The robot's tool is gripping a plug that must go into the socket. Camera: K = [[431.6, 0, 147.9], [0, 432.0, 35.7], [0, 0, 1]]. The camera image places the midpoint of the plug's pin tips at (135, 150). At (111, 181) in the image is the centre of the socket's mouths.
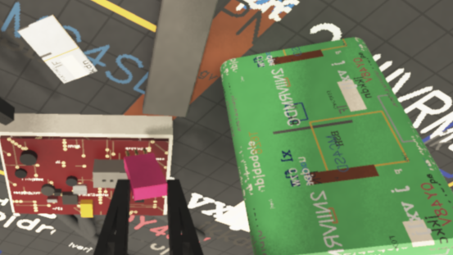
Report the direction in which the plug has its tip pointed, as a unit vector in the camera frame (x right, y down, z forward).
[-0.20, -0.22, 0.95]
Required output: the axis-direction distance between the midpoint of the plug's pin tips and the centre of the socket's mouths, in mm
12.1
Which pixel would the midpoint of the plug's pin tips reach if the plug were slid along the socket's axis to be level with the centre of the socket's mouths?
(136, 129)
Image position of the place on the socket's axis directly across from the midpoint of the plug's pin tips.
(109, 203)
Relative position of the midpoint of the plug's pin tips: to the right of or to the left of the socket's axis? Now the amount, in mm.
9.5 mm right
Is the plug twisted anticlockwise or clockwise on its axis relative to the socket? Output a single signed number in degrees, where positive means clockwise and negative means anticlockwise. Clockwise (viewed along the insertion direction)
-2
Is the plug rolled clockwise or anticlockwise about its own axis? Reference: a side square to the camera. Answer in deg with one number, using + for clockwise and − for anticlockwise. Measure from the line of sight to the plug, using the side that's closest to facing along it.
16
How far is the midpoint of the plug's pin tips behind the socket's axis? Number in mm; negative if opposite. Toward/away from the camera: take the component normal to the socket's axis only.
-32.8
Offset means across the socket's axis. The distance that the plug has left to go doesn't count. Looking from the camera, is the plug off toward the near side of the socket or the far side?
Near side
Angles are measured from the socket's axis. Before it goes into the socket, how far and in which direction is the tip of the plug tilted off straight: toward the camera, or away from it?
19° away from the camera
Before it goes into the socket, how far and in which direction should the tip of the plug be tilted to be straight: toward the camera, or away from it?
19° toward the camera
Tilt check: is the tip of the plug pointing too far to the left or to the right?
left
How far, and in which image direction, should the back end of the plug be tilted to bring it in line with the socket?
10° to the left
